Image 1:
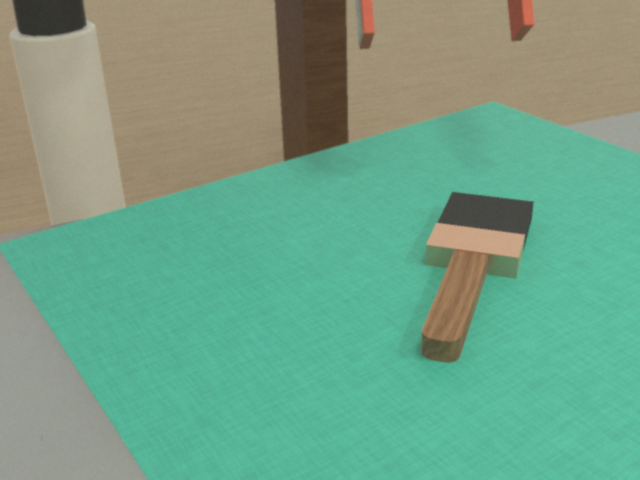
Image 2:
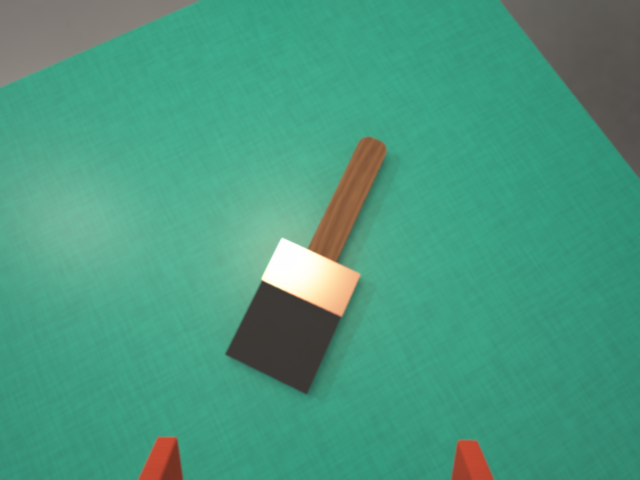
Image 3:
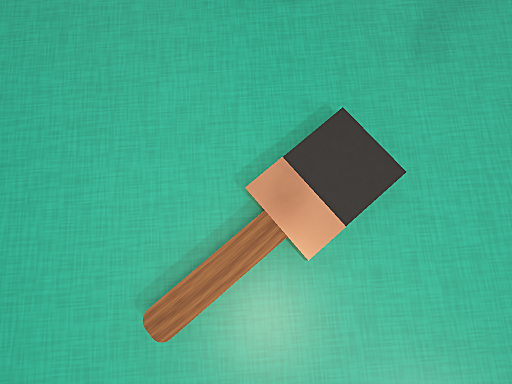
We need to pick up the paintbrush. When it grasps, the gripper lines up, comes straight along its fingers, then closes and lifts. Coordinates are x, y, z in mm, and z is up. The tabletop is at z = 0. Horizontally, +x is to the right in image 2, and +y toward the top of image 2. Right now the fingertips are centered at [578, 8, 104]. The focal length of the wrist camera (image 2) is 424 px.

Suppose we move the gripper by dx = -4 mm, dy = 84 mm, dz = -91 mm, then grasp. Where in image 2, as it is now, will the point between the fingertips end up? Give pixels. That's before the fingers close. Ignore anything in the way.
[311, 261]

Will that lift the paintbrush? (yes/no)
yes
